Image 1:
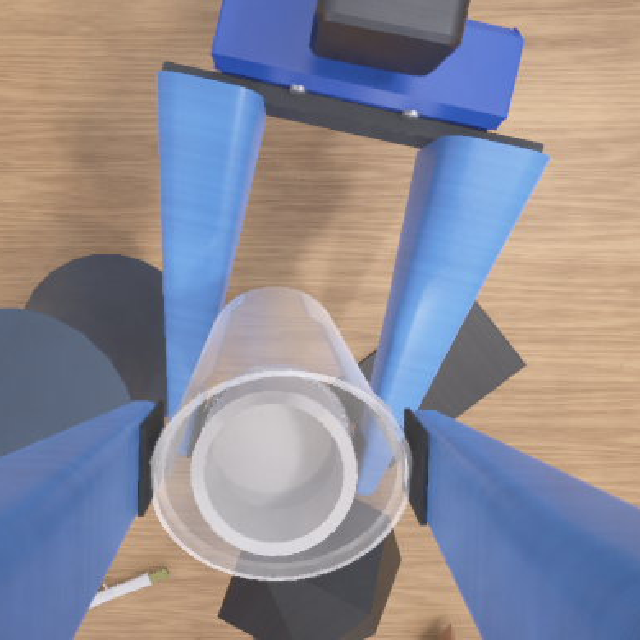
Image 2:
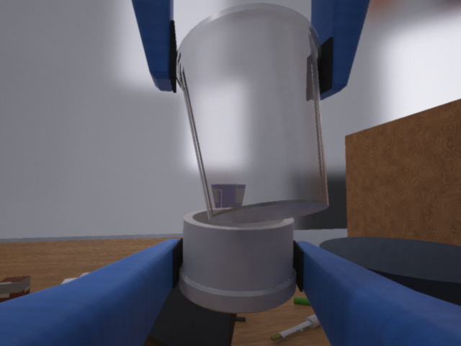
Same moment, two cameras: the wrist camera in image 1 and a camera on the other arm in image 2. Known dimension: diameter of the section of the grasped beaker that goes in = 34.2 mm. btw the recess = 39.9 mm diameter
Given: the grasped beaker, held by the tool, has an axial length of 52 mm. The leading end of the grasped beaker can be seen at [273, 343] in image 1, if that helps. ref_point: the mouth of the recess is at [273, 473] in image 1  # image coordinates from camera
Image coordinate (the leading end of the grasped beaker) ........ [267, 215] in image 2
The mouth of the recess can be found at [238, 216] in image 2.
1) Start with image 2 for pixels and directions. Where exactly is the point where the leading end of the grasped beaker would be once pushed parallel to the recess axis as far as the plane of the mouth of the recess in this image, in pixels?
[266, 242]
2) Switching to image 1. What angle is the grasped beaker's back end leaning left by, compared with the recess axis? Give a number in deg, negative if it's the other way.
-4
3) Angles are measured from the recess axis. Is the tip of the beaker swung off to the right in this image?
No.
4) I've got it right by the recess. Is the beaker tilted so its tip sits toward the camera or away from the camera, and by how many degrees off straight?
Tip toward the camera, 20°
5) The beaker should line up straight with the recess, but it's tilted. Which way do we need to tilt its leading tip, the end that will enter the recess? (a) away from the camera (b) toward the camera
a
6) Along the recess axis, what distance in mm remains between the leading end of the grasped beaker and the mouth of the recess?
7.9 mm
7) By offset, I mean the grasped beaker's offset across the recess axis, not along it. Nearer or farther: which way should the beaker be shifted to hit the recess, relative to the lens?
Farther
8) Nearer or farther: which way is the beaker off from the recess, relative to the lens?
Nearer
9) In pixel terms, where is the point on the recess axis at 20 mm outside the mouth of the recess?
[272, 505]
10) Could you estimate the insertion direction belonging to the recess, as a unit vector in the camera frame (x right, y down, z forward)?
[0.01, -0.01, 1.00]
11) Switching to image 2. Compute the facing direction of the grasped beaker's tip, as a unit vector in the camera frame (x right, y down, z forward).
[0.10, 0.95, -0.30]
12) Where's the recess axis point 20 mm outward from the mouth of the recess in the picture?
[238, 170]
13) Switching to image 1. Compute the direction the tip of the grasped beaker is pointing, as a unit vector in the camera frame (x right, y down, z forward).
[-0.04, -0.35, 0.93]
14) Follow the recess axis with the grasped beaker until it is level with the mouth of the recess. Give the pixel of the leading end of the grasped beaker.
[274, 338]
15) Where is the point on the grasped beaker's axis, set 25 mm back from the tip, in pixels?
[276, 399]
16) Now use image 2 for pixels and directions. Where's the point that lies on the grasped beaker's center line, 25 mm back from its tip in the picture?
[256, 137]
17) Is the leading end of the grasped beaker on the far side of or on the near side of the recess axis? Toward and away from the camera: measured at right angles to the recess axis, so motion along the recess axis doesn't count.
Near side
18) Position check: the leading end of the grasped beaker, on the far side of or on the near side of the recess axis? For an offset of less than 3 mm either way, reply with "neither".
Near side
